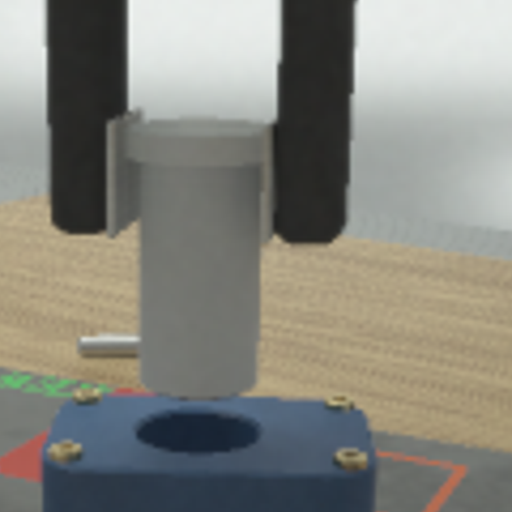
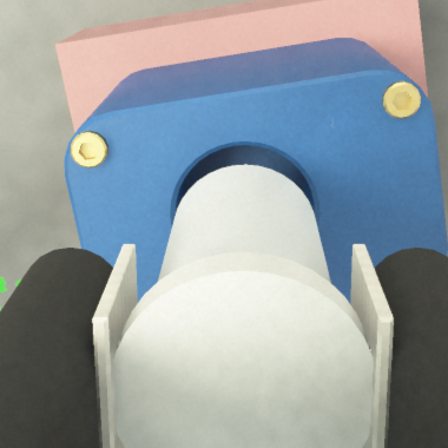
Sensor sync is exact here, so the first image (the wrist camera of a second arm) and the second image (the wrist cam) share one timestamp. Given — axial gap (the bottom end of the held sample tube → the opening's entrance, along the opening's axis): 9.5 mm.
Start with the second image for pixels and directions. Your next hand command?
It's lined up and straight, so slide it straight in.
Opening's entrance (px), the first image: (197, 429)
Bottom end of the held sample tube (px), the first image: (198, 383)
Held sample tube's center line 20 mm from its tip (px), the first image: (199, 283)
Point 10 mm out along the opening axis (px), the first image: (198, 381)
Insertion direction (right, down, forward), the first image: [-0.01, 0.95, 0.32]
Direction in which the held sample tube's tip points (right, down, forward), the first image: [0.00, 0.95, 0.32]
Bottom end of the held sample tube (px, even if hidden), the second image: (244, 232)
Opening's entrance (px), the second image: (245, 214)
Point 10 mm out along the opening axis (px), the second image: (245, 234)
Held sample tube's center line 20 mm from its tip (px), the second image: (244, 281)
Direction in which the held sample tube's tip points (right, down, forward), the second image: [0.00, -0.26, 0.97]
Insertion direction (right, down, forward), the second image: [0.00, -0.26, 0.96]
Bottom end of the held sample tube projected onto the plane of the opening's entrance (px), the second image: (245, 213)
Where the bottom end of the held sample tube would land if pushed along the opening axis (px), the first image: (198, 429)

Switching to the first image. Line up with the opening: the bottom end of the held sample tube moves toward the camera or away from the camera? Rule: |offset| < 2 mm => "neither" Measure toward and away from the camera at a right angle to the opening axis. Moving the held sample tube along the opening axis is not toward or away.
neither
